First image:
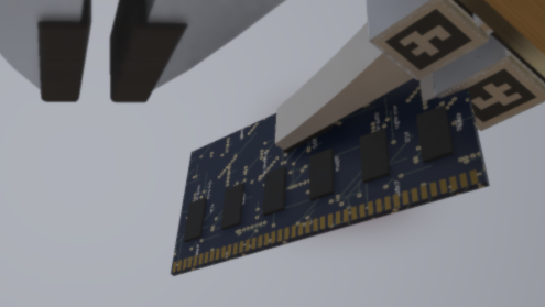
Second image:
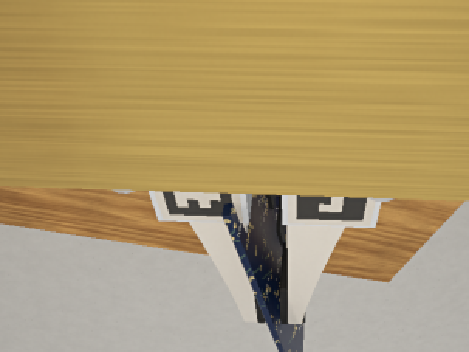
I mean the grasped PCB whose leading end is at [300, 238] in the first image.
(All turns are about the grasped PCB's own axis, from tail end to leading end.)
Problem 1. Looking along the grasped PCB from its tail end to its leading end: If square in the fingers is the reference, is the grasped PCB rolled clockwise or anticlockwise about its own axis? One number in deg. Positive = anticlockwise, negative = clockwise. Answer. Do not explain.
+9
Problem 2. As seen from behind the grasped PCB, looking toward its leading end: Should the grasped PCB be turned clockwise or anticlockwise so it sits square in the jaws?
clockwise
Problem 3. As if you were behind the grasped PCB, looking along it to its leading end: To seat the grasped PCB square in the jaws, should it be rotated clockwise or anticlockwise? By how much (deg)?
9° clockwise
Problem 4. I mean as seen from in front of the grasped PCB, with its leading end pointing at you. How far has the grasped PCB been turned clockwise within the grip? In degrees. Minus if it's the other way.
+9
